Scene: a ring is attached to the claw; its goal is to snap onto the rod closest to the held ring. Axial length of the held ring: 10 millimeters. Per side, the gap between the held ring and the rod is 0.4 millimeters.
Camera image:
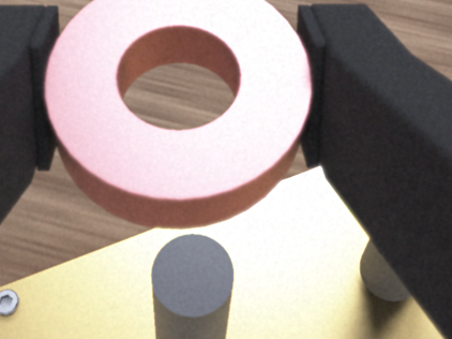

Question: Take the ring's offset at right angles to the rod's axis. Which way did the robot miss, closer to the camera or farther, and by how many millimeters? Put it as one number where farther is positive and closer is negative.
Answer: +3.7 mm

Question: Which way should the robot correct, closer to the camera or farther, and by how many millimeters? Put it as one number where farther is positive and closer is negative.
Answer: -3.7 mm

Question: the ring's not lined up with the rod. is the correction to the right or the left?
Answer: to the right

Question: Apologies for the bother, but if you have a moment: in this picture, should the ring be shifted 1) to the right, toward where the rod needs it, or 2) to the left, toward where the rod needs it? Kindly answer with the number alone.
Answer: 1
